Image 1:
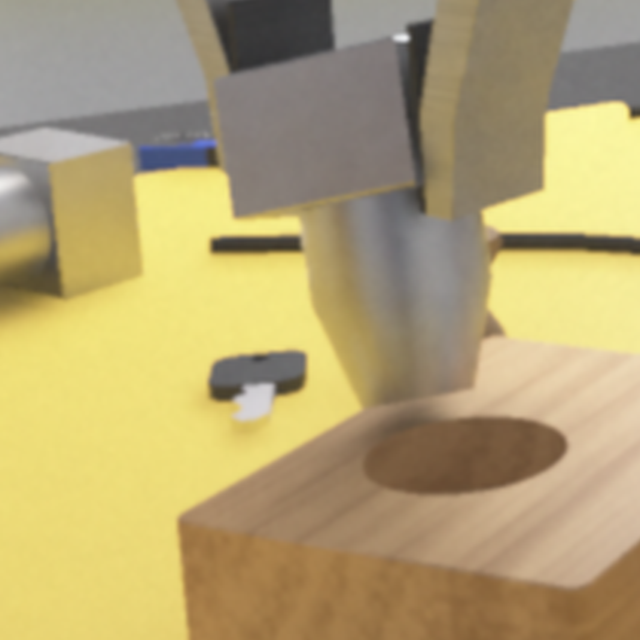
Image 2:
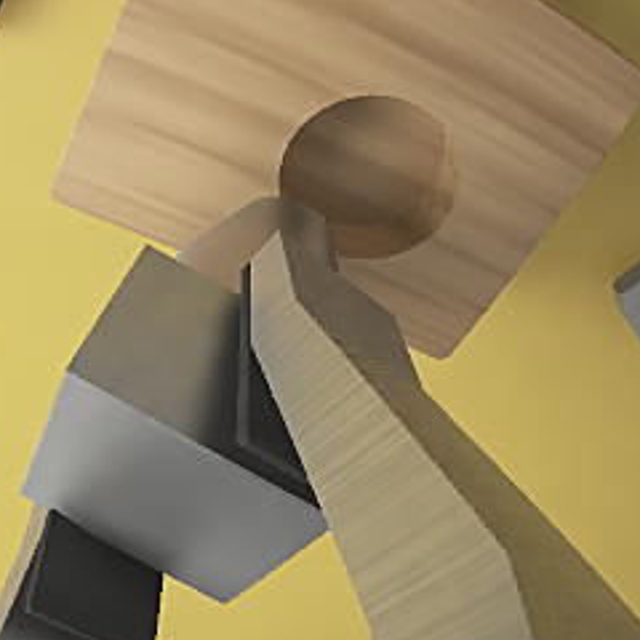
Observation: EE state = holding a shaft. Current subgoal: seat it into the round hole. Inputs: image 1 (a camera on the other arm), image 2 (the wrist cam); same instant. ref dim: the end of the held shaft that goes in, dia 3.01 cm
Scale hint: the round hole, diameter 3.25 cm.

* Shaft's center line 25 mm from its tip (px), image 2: [239, 337]
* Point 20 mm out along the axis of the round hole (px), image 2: [387, 242]
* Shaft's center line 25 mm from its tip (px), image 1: [397, 251]
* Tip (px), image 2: [284, 240]
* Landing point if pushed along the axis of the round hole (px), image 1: [420, 421]
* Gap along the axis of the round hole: 4 mm
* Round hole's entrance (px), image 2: [370, 181]
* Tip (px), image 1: [418, 398]
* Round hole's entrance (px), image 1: [466, 453]
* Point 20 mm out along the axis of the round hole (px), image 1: [458, 335]
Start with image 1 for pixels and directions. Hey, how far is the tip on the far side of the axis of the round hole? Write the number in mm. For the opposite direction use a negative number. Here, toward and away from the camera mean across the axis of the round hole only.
+17
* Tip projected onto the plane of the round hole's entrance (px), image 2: [283, 228]
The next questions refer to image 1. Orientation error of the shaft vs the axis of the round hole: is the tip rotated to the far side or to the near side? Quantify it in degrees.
19° to the near side
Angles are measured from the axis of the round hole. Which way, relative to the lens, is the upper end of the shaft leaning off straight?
Away from the lens
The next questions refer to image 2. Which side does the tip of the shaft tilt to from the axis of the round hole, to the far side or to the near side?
Near side
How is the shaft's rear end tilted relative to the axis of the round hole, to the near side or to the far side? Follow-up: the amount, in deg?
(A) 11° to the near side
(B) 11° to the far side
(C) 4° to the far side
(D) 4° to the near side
C
